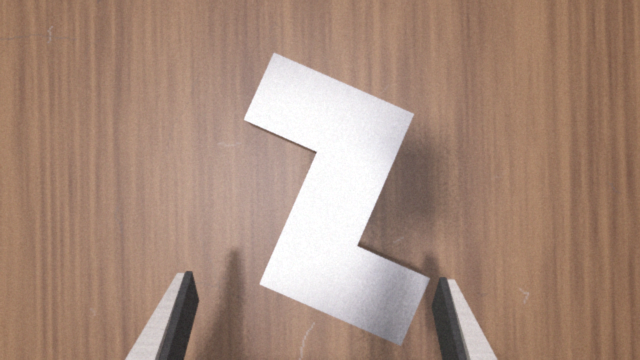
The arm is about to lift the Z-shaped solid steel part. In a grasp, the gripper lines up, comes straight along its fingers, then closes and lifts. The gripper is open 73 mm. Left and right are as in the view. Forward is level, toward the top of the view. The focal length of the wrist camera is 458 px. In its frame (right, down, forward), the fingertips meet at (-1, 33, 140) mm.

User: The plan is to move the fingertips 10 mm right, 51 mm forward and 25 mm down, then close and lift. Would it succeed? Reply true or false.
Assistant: false
